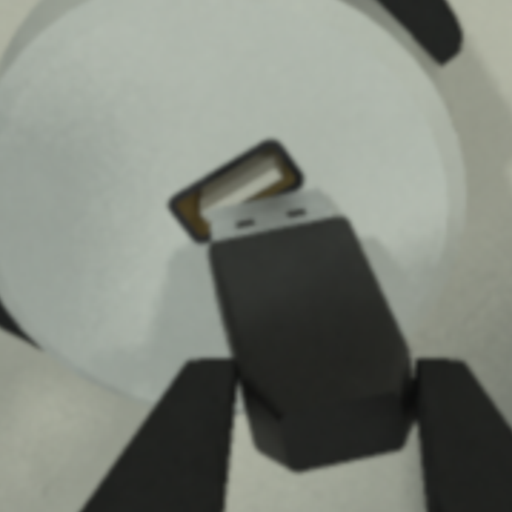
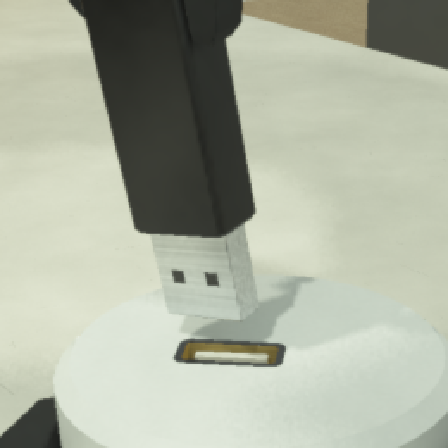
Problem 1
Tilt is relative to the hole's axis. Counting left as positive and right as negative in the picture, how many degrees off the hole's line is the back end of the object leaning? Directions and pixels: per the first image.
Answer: -7.3°
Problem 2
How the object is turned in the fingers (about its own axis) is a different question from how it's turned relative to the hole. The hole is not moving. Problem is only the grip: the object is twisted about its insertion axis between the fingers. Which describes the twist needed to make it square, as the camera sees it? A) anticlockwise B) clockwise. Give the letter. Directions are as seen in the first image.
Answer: B
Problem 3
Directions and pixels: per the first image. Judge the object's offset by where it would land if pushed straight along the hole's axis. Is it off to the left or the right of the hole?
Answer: right
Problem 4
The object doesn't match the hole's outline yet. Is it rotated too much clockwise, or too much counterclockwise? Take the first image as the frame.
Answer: It's rotated too much clockwise.
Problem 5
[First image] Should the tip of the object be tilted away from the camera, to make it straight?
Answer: No
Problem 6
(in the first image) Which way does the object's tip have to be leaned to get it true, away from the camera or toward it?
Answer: Toward
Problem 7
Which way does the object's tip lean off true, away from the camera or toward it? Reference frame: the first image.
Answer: Away
